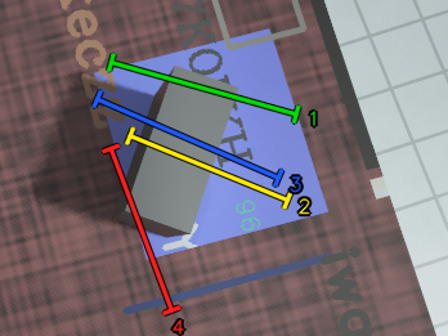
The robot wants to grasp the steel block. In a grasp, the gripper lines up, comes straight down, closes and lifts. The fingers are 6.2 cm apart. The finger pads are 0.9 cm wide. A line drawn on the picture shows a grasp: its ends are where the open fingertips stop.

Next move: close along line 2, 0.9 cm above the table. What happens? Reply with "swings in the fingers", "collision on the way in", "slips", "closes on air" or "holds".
holds
